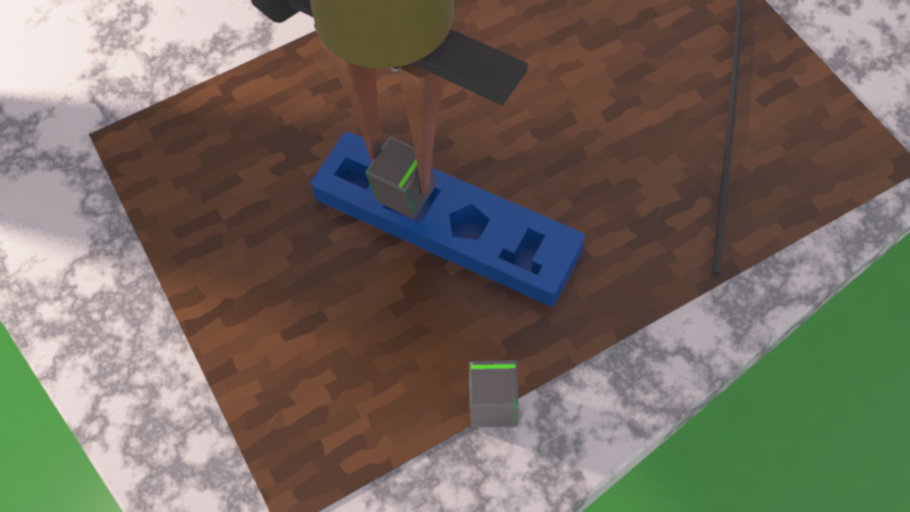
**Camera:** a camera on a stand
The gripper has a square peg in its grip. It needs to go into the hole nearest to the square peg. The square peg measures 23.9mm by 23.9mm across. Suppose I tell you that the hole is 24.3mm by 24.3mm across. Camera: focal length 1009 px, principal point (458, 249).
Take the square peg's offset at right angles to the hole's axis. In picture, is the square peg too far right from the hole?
No
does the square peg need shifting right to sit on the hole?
yes
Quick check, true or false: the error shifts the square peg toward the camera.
True
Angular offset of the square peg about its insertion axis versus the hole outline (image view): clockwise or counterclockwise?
clockwise
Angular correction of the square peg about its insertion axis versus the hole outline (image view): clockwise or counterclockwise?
counterclockwise
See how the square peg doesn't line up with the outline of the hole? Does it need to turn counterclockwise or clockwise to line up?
counterclockwise
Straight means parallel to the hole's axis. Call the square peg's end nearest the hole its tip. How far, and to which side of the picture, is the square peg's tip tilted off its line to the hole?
4.2° to the right
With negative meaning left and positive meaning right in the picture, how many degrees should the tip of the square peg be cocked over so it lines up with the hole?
-4.2°
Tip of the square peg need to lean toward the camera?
Yes
